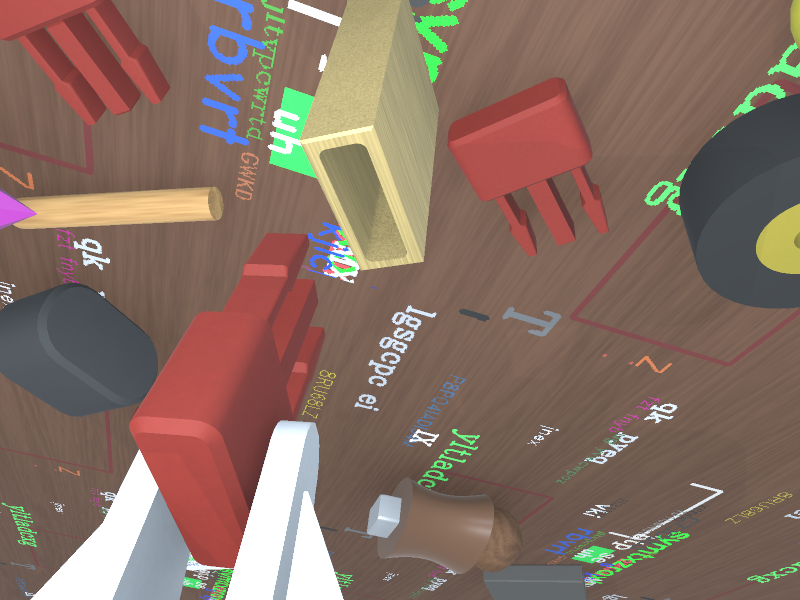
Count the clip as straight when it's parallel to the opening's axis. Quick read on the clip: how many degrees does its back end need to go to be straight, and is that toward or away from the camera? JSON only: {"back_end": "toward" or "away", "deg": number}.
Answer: {"back_end": "away", "deg": 9.1}
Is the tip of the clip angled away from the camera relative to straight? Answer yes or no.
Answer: yes
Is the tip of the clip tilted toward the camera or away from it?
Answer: away
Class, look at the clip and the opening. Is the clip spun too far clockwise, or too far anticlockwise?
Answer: clockwise
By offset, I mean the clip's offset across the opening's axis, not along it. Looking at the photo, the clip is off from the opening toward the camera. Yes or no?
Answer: No
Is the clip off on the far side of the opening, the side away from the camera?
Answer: Yes
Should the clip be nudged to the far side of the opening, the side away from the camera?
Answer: No
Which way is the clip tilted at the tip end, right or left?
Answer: Right
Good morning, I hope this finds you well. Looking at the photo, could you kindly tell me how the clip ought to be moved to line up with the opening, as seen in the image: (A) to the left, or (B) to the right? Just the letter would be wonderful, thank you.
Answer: B
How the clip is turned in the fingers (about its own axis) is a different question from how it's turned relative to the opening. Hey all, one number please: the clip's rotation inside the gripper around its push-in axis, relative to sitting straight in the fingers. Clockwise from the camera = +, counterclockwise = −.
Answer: -3.5°
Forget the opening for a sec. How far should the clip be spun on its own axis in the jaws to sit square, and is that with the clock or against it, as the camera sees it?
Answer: 3.5 degrees with the clock
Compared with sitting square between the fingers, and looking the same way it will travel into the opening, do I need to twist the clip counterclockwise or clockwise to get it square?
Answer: clockwise
